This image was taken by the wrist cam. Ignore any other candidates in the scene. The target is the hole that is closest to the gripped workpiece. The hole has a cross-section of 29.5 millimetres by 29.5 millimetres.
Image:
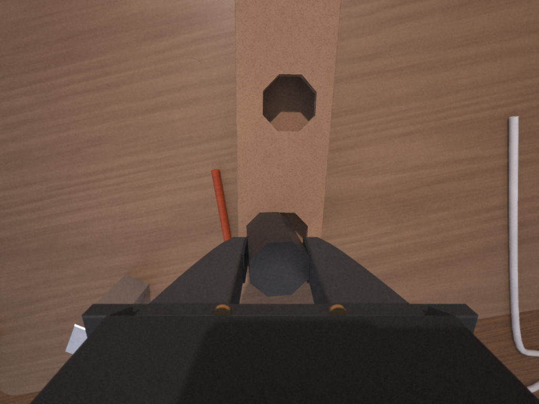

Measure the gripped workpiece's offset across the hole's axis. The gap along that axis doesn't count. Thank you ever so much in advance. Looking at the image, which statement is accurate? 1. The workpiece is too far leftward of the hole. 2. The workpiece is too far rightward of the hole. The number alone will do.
1
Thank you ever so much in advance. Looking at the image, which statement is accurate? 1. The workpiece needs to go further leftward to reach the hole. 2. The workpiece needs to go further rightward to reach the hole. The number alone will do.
2
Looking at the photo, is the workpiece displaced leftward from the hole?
Yes
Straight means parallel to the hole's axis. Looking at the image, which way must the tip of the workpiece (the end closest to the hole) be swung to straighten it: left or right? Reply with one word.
right
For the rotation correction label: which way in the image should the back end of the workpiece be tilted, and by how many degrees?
Left, 7°
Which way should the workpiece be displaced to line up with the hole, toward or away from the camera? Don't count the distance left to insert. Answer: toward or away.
away
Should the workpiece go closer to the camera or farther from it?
Farther
